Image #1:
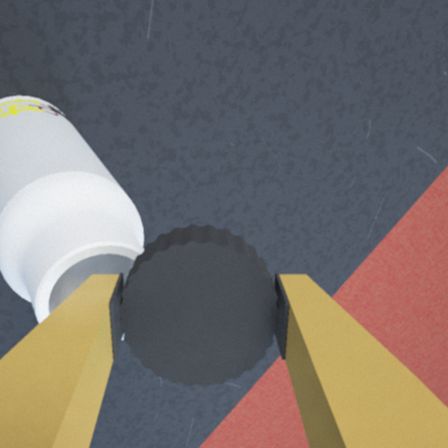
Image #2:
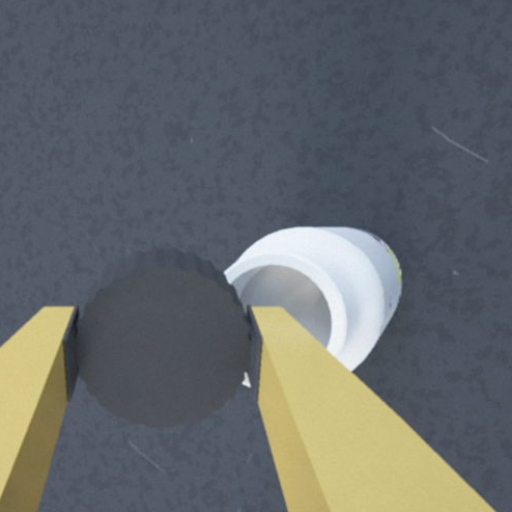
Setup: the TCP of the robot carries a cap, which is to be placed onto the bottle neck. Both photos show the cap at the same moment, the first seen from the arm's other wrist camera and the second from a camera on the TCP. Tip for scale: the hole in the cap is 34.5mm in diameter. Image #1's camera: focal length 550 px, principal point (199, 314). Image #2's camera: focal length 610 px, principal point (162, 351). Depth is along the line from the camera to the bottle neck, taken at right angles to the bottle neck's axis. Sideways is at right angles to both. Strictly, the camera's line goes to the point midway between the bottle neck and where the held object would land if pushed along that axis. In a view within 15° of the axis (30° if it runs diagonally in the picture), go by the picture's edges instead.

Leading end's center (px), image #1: (199, 295)
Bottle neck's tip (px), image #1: (101, 299)
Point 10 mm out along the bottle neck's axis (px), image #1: (112, 321)
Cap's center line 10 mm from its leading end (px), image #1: (199, 311)
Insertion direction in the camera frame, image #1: [-0.41, -0.57, 0.71]
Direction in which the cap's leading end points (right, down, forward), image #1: [0.00, -0.42, 0.91]
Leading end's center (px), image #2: (162, 327)
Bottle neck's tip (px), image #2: (272, 323)
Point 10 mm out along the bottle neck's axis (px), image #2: (260, 330)
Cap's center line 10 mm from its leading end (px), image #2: (162, 344)
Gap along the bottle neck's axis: 10.1 mm
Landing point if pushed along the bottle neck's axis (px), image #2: (179, 321)
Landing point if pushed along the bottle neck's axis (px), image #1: (184, 275)

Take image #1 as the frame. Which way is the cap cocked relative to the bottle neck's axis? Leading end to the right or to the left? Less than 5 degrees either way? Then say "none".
Right

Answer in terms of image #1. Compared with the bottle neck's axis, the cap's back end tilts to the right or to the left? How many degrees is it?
Left, 16.3 degrees

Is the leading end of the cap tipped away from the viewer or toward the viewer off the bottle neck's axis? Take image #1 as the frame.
Away

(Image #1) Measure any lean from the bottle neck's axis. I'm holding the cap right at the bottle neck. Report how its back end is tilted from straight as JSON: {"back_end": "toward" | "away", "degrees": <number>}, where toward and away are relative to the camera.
{"back_end": "toward", "degrees": 22.7}
